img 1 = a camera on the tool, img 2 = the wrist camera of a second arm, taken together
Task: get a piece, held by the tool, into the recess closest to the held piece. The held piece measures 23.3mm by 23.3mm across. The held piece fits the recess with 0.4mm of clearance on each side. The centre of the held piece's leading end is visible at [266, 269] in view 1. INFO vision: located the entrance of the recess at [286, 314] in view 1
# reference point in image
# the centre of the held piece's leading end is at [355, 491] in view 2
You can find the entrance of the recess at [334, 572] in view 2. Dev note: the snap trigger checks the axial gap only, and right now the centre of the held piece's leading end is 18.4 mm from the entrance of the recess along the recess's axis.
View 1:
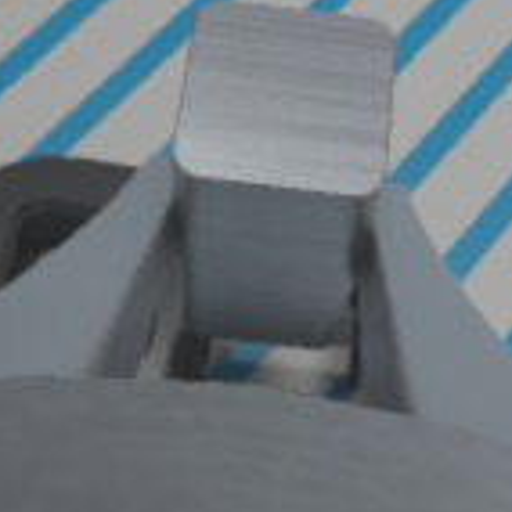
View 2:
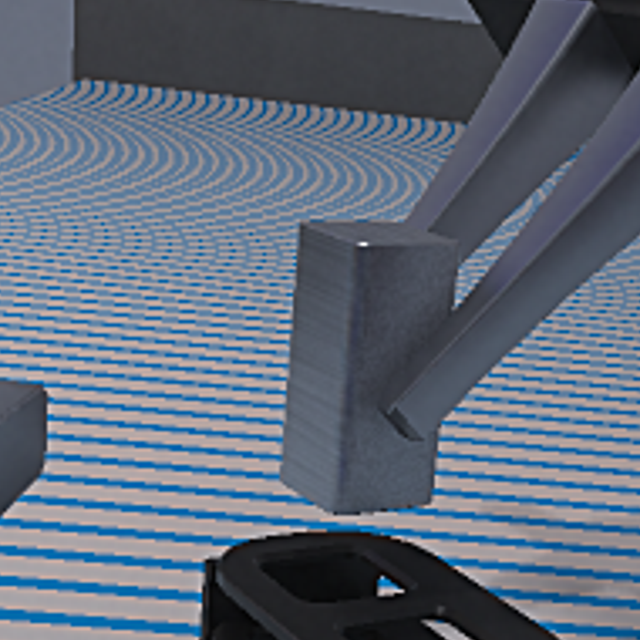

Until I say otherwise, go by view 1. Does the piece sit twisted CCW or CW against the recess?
It sits twisted 3° CCW.
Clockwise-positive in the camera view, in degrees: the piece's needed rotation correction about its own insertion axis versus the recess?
3°
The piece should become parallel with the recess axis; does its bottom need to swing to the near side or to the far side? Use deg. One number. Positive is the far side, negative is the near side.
0
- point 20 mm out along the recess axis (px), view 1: [295, 266]
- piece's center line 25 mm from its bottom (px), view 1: [275, 194]
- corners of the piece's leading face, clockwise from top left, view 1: [198, 189], [351, 208], [337, 353], [175, 333]
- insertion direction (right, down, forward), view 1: [-0.08, 0.42, 0.90]
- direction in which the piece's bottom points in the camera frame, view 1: [-0.08, 0.42, 0.90]
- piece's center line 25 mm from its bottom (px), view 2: [367, 366]
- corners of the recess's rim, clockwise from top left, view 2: [252, 557], [357, 544], [417, 587], [309, 603]
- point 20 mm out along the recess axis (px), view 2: [343, 477]
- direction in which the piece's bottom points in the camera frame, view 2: [-0.12, 0.94, 0.32]
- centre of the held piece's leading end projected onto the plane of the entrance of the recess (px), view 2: [347, 579]
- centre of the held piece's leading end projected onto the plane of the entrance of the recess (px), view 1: [260, 313]
